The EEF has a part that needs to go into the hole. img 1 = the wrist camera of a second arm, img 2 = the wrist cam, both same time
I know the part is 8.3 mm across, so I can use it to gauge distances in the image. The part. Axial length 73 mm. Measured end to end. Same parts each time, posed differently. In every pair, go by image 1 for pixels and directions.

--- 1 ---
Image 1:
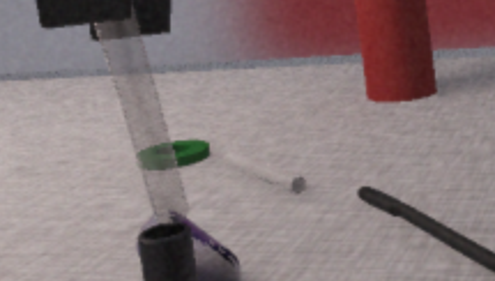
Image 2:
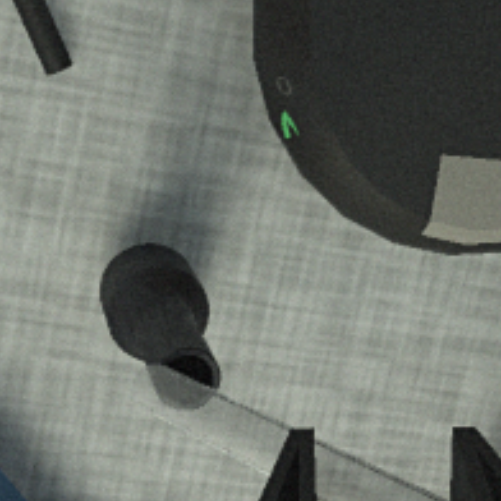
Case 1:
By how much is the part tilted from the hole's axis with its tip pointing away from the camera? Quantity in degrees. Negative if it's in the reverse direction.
23.7
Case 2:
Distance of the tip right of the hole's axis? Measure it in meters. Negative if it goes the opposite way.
0.0024
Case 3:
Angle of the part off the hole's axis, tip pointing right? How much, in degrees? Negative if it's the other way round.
6.6
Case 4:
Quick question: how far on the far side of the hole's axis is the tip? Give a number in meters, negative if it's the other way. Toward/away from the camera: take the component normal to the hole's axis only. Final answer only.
0.0062
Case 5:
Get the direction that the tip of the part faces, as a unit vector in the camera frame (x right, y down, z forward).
[0.10, 0.85, 0.51]

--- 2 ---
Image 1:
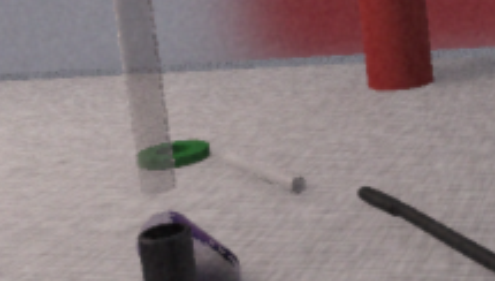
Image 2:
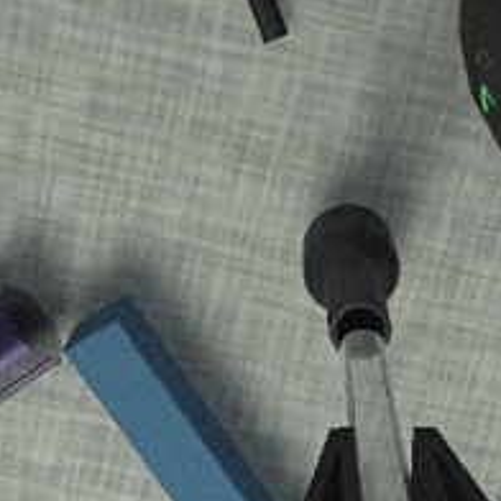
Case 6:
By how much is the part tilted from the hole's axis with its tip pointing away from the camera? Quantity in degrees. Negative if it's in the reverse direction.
0.0
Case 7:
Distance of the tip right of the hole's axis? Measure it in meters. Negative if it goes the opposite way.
0.0000
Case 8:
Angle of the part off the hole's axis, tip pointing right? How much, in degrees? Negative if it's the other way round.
0.0
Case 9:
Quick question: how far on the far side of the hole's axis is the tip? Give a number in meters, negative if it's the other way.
0.0000
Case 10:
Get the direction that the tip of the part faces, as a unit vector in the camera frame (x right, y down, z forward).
[0.11, 0.99, 0.11]

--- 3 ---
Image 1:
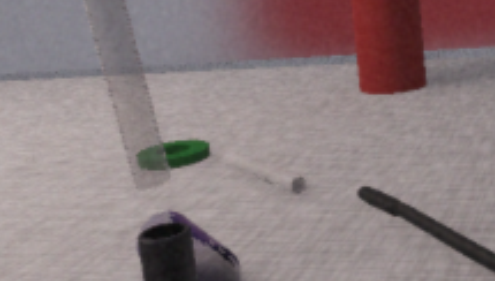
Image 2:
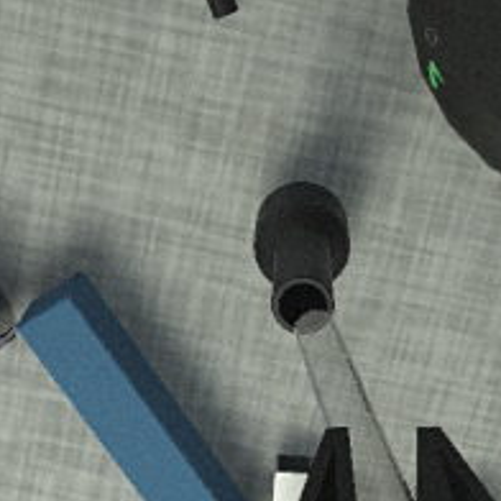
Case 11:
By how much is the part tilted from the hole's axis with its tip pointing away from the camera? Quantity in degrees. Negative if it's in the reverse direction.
6.7
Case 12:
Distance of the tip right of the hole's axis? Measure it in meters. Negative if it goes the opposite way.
-0.0010
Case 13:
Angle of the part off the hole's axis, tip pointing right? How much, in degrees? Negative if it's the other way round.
6.5
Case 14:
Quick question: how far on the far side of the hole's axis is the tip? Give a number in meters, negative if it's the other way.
-0.0021
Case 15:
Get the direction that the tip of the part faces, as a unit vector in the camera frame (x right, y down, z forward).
[0.18, 0.95, 0.25]

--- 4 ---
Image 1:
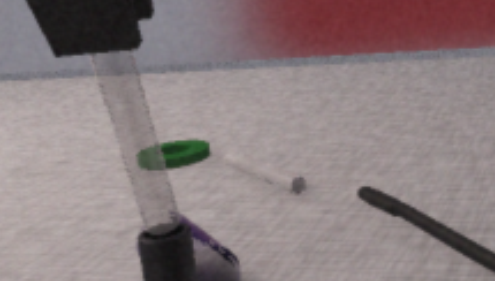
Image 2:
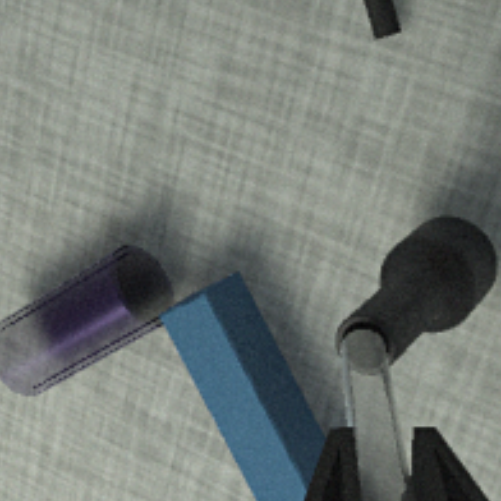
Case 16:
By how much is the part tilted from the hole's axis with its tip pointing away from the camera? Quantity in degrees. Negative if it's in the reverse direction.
22.7
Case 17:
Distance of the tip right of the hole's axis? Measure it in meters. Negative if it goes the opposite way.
-0.0001
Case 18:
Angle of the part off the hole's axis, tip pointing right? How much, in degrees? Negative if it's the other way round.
6.9
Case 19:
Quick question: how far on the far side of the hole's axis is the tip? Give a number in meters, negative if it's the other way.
-0.0004
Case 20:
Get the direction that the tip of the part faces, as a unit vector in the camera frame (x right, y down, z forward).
[0.11, 0.86, 0.50]

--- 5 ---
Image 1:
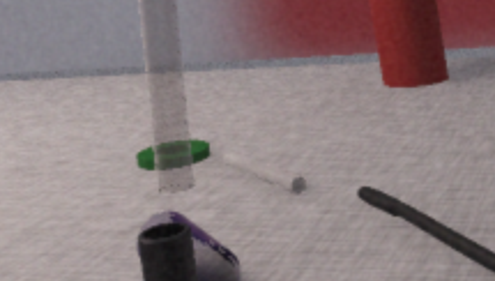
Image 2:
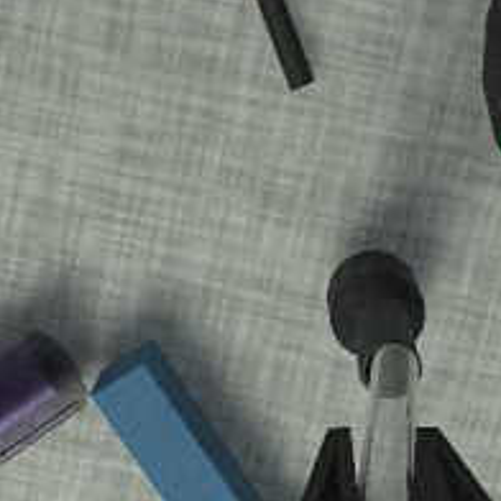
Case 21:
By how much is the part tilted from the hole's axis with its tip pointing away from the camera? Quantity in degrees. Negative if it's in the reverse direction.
-5.4
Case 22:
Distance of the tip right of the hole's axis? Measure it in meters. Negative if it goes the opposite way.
0.0039
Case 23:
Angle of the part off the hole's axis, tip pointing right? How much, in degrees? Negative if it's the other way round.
-2.0
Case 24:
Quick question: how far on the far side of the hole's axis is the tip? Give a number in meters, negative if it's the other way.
-0.0014
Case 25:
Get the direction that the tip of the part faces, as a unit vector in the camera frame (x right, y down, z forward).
[0.10, 1.00, 0.01]

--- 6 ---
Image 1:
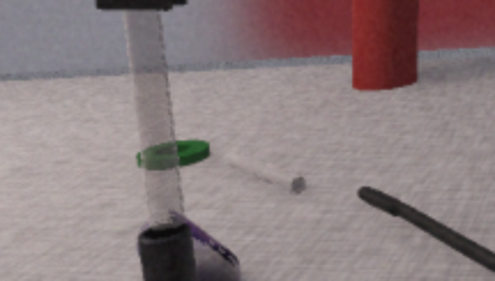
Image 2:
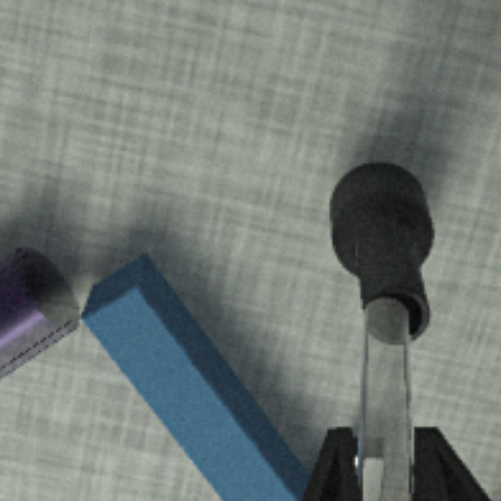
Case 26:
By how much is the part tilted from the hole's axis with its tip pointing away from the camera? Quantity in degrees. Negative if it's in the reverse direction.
-4.0
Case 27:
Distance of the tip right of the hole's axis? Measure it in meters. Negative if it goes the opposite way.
0.0010
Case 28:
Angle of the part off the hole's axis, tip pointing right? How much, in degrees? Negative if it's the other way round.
-0.8
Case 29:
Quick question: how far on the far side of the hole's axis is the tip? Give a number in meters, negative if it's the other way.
0.0019
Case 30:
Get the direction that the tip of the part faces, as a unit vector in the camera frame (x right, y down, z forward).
[0.11, 0.99, 0.04]
